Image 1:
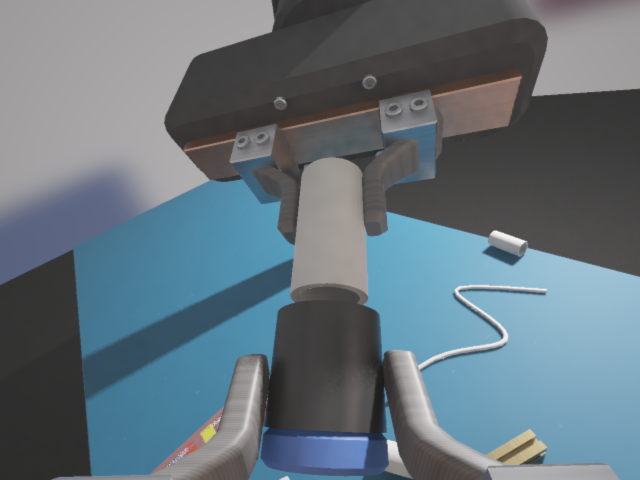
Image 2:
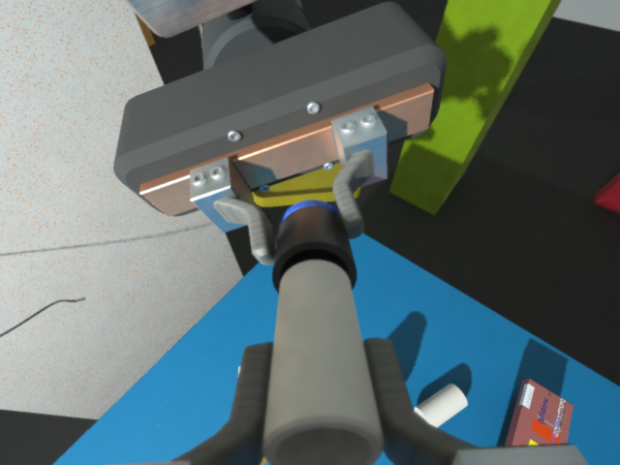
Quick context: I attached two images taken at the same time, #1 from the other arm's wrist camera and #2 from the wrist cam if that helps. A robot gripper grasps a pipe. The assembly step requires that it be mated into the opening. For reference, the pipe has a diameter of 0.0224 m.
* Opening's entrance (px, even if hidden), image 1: (328, 317)
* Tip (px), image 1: (328, 298)
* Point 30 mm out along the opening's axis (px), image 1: (331, 226)
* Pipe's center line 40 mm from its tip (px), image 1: (332, 190)
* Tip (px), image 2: (315, 288)
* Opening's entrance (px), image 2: (314, 277)
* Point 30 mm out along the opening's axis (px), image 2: (318, 355)
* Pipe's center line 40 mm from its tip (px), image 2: (322, 423)
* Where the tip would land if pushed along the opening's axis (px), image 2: (314, 277)
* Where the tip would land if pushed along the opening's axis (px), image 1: (328, 317)
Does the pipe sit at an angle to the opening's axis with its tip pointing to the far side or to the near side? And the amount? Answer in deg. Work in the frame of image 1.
0°
